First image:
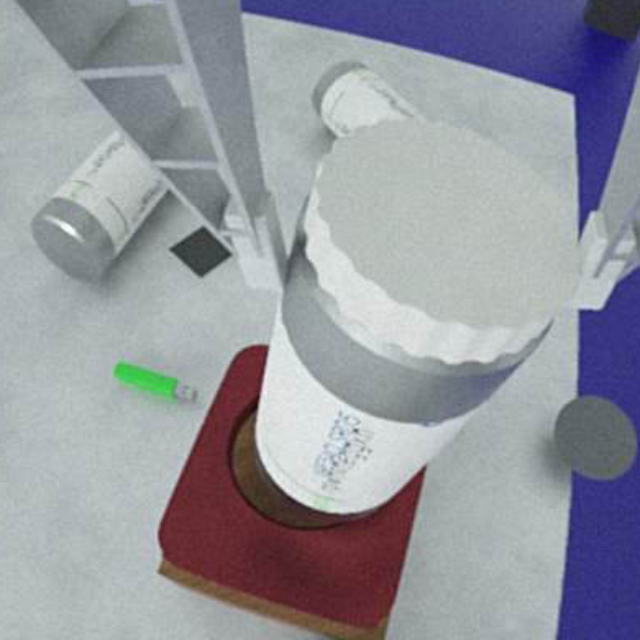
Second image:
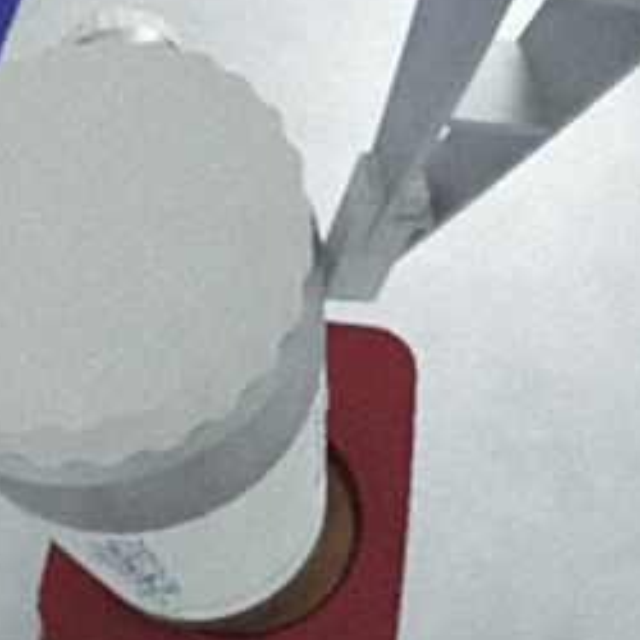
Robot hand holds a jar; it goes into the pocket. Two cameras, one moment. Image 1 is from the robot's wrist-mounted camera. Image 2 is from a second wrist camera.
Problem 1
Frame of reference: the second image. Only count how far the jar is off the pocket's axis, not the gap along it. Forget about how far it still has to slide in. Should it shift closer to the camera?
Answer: No

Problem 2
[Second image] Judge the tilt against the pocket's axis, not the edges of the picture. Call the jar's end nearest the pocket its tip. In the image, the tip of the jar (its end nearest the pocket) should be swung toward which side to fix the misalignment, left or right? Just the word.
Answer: left

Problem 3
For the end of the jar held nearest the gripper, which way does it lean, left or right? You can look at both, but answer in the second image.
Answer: left

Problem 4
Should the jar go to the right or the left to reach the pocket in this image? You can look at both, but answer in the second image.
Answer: The right

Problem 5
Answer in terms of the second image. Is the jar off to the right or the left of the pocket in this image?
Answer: The left

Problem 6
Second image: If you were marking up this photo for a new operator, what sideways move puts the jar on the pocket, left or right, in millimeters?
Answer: Right, 8.7 mm
